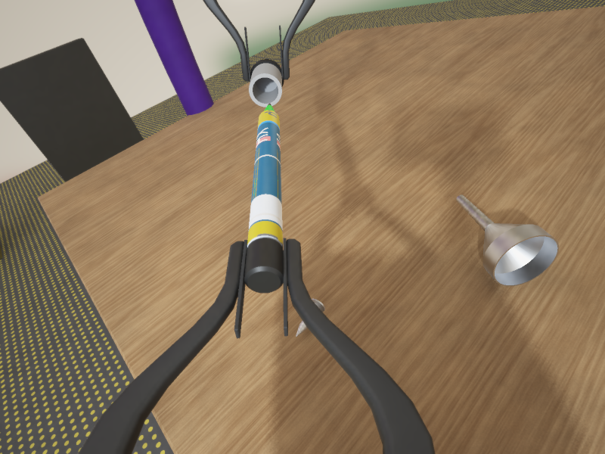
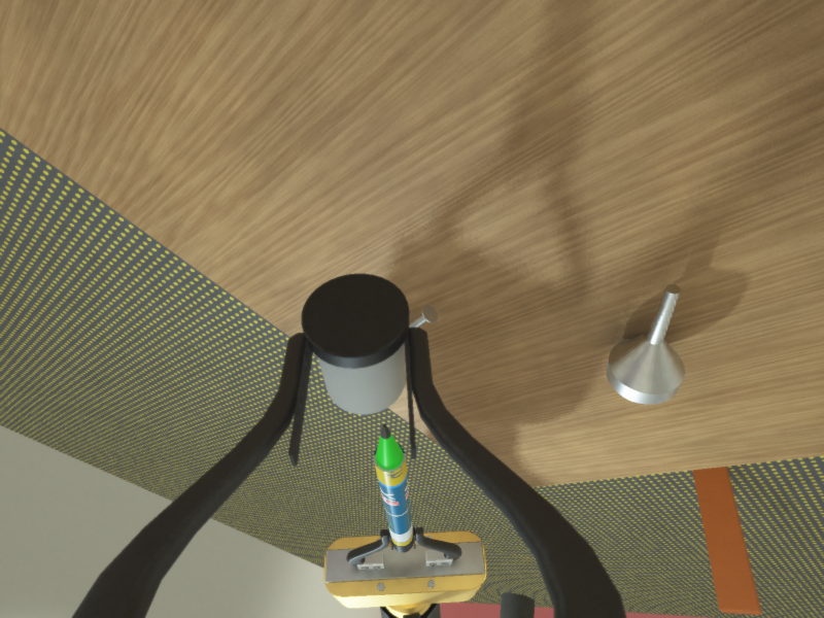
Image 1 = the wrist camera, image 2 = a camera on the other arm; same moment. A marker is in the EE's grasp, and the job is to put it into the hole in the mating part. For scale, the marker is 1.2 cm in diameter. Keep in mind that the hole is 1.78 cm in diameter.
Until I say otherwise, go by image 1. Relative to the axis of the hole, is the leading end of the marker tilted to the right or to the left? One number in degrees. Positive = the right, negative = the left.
-1

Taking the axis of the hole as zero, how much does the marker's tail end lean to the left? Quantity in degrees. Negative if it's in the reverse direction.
-1

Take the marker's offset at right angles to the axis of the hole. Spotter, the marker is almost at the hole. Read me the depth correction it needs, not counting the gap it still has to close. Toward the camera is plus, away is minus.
-2 mm

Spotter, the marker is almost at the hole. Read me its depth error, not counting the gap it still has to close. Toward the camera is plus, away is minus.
+2 mm

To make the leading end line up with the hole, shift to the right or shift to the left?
Left
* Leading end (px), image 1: (269,104)
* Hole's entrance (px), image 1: (265,90)
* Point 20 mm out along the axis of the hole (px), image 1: (264,101)
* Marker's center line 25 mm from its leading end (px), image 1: (269,120)
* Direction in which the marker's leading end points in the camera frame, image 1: [-0.05, -0.63, 0.77]
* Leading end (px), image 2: (384,426)
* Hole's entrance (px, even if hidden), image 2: (365,378)
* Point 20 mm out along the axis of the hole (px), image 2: (371,411)
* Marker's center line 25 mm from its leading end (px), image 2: (389,455)
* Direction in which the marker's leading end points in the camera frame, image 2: [-0.04, -0.63, -0.77]
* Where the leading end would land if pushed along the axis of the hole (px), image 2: (379,381)
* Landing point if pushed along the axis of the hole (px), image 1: (270,88)
